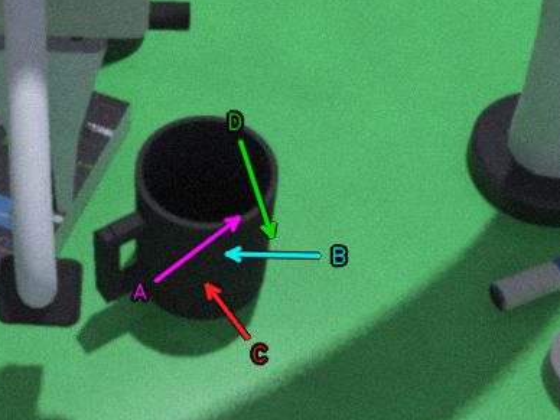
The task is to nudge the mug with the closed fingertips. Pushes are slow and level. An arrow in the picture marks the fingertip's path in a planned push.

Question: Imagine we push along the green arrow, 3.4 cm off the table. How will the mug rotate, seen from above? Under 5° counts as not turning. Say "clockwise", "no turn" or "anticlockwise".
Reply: clockwise

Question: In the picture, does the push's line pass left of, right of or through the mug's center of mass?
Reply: Right of it

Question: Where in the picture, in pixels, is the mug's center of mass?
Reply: (193, 230)

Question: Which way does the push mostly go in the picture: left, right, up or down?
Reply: down

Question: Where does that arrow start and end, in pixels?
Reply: From (240, 141) to (271, 236)
